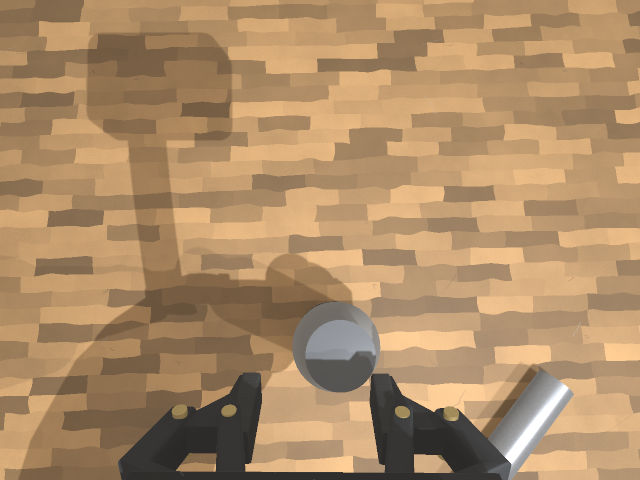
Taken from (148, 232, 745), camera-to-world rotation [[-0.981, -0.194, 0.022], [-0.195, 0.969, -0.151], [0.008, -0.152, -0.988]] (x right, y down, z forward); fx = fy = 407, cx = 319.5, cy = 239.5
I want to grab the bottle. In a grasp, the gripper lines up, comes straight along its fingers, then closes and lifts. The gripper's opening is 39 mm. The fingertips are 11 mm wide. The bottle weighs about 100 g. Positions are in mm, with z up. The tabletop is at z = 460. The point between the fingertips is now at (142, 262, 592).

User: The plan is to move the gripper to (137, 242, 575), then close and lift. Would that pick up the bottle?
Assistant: Yes

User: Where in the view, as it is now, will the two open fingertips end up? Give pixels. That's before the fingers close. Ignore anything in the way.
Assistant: (289, 331) and (385, 331)

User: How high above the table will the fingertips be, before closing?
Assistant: 115 mm

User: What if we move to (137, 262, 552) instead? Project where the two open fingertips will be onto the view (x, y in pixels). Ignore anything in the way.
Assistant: (284, 371) and (370, 372)

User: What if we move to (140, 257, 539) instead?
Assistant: (282, 356) and (361, 356)

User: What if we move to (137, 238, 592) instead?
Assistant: (287, 323) and (393, 324)

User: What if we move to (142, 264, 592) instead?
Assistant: (260, 394) and (368, 395)

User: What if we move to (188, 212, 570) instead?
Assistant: (189, 238) and (279, 239)

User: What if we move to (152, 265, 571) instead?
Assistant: (243, 379) and (338, 380)

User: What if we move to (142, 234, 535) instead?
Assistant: (288, 309) and (365, 309)

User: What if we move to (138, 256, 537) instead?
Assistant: (286, 353) and (365, 354)
